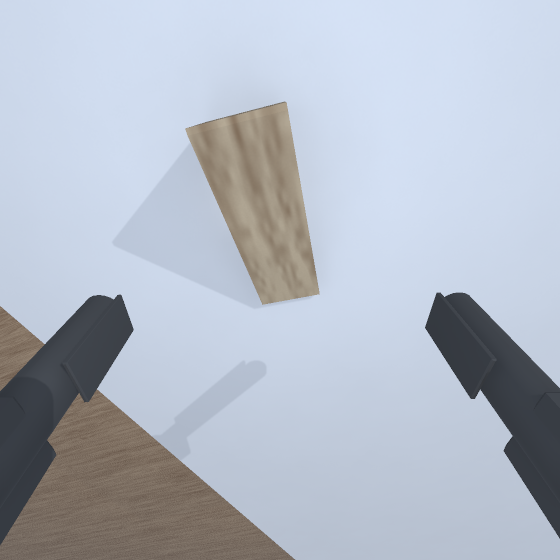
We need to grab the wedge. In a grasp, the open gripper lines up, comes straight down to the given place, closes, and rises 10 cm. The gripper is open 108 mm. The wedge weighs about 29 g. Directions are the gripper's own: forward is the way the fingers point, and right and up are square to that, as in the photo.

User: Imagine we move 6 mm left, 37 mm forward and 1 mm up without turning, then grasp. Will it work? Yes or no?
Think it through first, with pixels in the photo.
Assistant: Open fingertips: (150, 261) and (383, 260)
Their height above the table: 10 mm
Way in: clear.
The fingers overlap it by 5 mm from their tips.
Width at the pads: 32 mm
Once gripped, the pads press on it about 15° from head-on.
Weight: about 29 g
Center of mass: (264, 200), 26 mm horizontally from the middle of where it's gripped
The pads can hold that.
Answer: Yes

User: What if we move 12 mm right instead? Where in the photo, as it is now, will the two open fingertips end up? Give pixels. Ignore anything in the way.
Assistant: (162, 312) and (464, 310)

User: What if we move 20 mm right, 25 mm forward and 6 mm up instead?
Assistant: (197, 264) and (455, 262)

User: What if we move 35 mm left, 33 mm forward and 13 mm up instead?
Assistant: (70, 241) and (322, 239)

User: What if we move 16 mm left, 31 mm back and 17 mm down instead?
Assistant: (46, 422) and (409, 419)

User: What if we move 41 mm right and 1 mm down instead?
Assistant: (243, 313) and (543, 311)

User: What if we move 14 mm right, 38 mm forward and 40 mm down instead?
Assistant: (205, 326) and (405, 325)

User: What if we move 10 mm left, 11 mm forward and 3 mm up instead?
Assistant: (111, 287) and (392, 285)

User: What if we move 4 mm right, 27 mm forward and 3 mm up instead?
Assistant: (163, 268) and (413, 266)
